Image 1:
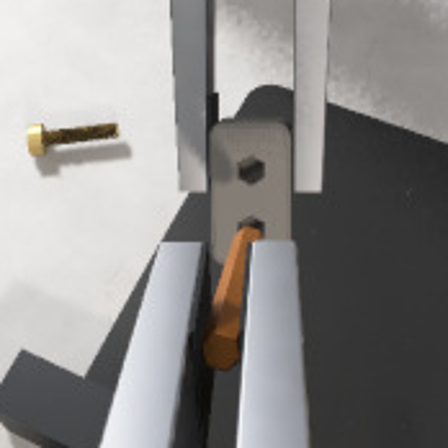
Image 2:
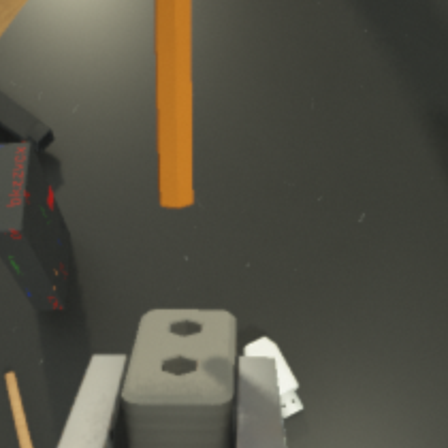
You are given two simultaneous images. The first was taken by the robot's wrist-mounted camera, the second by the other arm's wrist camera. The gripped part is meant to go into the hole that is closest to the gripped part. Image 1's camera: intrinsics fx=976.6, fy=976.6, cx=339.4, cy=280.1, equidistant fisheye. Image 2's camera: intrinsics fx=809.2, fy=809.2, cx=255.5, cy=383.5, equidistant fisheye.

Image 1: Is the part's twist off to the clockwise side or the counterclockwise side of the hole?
counterclockwise

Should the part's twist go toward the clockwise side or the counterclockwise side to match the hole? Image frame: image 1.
clockwise

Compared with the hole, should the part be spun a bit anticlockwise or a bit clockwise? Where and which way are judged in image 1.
clockwise

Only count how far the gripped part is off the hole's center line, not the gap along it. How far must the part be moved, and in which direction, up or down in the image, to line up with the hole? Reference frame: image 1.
3.5 mm down

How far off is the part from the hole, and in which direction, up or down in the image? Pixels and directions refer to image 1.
3.5 mm up

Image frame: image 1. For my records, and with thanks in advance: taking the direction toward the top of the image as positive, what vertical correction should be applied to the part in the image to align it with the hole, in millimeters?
-3.5 mm

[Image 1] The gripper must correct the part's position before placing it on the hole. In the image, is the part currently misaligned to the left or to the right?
To the right
